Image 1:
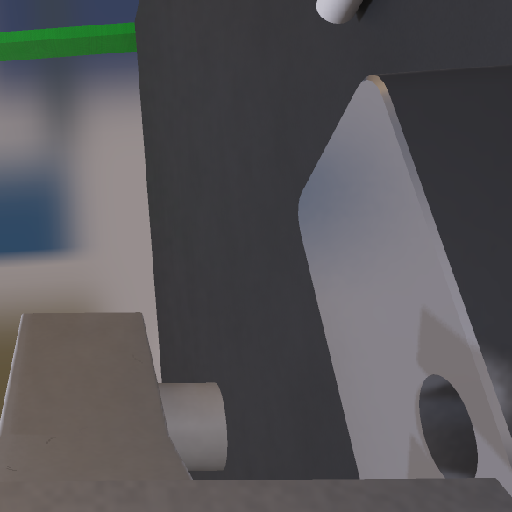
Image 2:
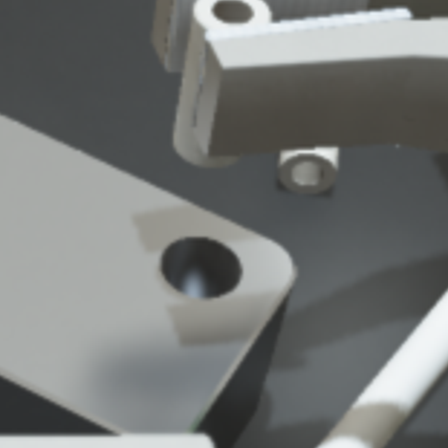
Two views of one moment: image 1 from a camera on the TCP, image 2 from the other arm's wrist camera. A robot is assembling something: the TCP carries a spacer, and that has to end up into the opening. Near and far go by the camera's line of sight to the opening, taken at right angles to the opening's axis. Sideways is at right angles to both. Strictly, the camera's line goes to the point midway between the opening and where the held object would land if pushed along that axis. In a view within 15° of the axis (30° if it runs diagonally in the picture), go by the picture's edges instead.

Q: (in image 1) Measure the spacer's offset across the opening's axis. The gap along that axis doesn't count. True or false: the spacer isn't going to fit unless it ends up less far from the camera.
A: True
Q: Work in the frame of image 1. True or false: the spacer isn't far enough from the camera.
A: False
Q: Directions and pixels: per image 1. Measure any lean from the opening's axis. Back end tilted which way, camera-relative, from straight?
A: Toward the camera.
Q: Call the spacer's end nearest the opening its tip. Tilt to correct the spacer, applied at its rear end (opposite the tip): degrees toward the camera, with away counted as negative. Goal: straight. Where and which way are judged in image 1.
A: -2°
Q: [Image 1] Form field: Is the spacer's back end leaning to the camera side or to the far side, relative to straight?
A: The back end leans 2° to the camera side.
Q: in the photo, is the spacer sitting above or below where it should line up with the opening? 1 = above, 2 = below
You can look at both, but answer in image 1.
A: 1
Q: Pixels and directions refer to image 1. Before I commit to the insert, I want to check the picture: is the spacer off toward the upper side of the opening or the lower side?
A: It's off toward the upper side in the picture.
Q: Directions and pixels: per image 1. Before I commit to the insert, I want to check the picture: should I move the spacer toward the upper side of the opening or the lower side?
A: Move it toward the lower side in the picture.
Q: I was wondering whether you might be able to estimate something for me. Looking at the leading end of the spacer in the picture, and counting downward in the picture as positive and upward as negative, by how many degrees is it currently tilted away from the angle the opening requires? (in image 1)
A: +3°
